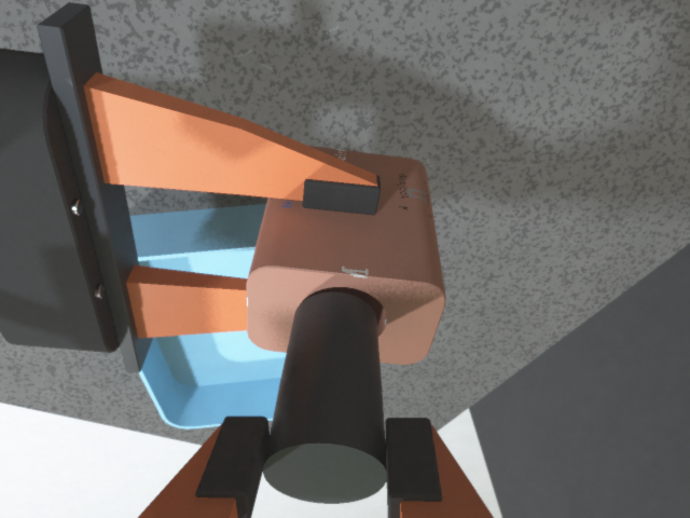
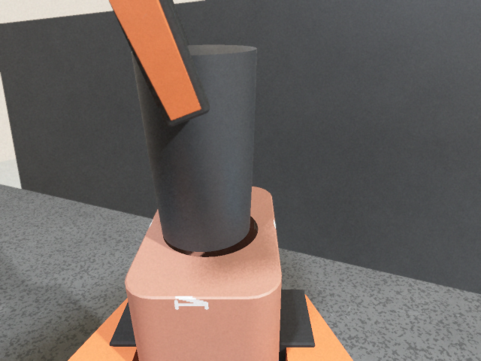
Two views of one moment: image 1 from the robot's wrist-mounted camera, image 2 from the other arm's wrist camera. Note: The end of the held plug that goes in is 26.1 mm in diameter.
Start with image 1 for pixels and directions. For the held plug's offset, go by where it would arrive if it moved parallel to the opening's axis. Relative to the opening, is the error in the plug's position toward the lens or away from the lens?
Toward the lens

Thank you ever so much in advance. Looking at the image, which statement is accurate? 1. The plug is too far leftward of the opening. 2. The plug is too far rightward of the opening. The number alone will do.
1

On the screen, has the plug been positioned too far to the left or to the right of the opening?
It has been positioned too far to the left.

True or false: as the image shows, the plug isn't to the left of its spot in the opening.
False
